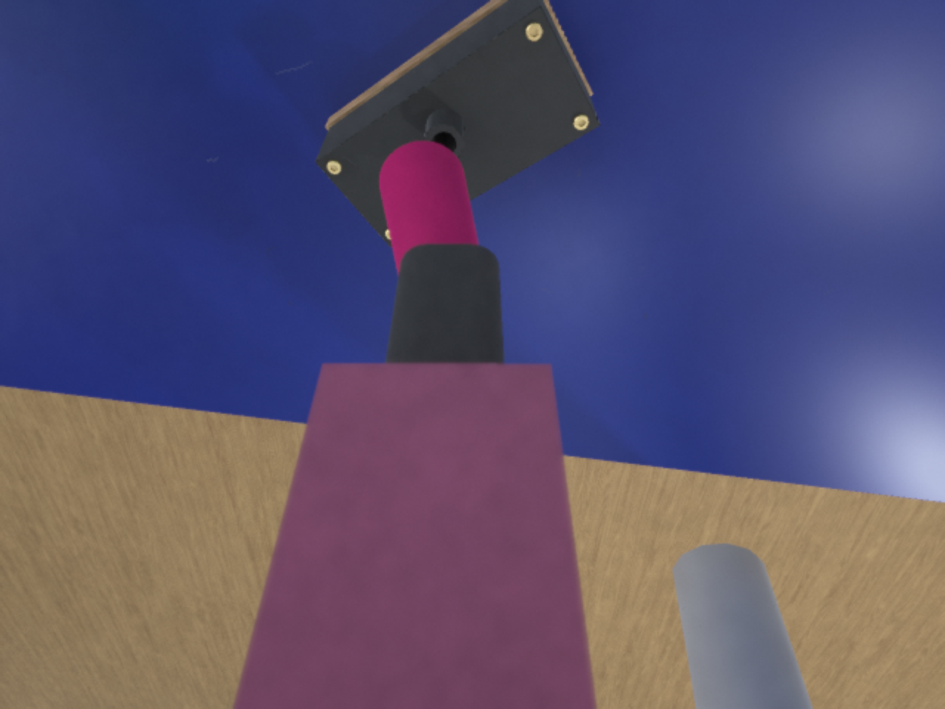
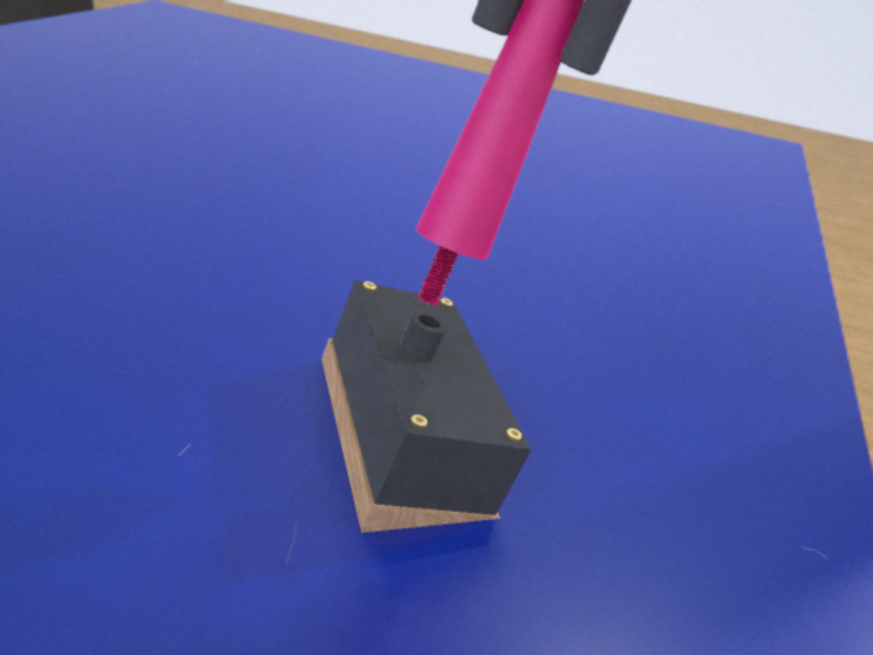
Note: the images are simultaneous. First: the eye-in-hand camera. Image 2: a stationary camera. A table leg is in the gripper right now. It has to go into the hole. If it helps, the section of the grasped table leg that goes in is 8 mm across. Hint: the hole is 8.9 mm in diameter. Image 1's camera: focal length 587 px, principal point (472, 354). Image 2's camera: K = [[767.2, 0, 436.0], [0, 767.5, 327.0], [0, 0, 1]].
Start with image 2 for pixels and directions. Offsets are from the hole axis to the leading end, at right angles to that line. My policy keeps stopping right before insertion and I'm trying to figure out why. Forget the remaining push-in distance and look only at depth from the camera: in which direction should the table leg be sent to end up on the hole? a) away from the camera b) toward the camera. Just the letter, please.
a

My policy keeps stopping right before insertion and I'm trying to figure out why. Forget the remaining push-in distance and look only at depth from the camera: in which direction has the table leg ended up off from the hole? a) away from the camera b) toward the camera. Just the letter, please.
b

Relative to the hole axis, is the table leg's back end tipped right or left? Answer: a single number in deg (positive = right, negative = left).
0

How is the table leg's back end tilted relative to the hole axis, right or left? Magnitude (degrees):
0 deg

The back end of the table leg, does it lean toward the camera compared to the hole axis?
No

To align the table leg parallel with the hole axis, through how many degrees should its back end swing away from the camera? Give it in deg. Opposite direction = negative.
-9
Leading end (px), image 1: (416, 151)
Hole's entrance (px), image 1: (443, 144)
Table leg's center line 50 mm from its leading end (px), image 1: (431, 228)
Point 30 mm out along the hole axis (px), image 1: (440, 185)
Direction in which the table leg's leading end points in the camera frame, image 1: [-0.16, -0.68, 0.72]
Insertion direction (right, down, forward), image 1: [0.00, -0.70, 0.72]
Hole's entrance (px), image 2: (429, 321)
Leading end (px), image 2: (427, 300)
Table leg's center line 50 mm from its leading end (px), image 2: (483, 169)
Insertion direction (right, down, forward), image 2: [-0.36, 0.82, 0.44]
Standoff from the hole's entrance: 11.3 mm
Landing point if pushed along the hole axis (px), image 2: (416, 326)
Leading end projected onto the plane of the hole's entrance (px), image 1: (418, 137)
